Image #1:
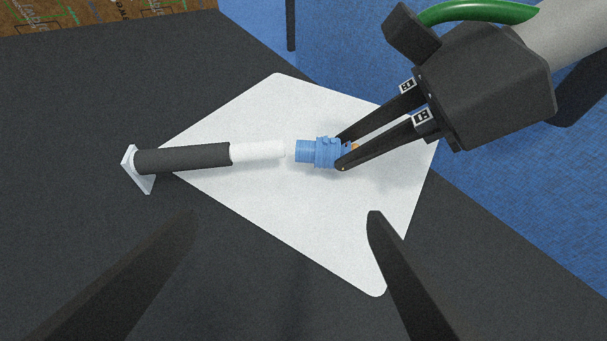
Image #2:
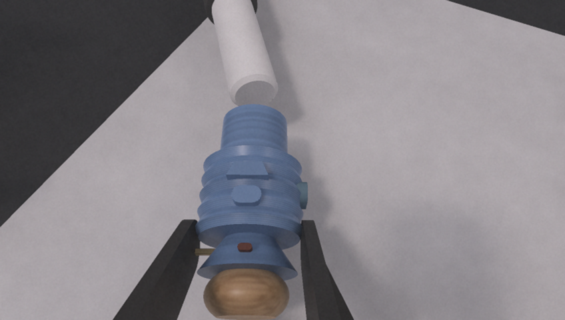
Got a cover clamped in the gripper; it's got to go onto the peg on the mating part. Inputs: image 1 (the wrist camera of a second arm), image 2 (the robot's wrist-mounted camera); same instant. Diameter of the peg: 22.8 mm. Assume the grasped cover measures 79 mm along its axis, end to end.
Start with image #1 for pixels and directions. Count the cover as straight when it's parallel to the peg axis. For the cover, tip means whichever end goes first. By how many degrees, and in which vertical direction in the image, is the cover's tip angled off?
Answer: 10° up
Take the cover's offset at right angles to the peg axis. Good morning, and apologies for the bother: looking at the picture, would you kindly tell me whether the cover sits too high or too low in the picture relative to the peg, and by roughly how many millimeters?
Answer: Too low, by 4 mm
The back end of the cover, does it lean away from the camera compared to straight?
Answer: No
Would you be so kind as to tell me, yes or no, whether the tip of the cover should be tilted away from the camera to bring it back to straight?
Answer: No
